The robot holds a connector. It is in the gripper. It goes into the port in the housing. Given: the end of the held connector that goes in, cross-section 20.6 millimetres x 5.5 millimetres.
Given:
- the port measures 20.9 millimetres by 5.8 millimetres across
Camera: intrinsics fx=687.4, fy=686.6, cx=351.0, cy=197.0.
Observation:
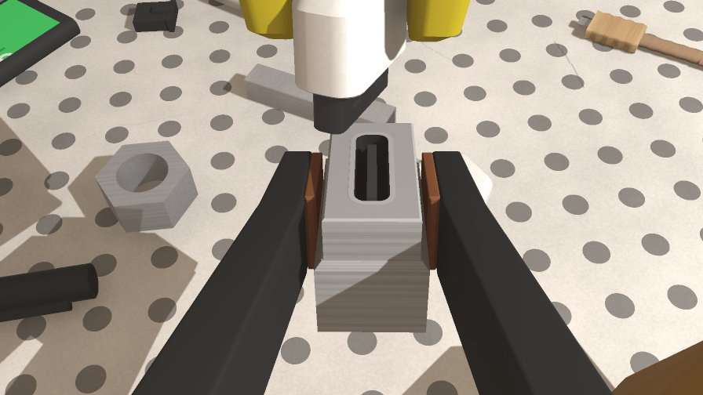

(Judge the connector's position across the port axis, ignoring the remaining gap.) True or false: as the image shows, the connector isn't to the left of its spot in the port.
False
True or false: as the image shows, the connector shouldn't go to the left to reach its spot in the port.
True
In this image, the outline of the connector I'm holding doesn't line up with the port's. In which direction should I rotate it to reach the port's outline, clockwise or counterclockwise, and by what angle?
Counterclockwise, 23°.
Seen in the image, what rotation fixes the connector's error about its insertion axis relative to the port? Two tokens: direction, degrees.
anticlockwise 23
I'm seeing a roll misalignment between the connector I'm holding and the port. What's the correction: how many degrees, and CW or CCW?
23° CCW
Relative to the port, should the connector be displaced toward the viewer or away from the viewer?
Toward the viewer
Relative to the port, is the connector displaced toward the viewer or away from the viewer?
Away from the viewer
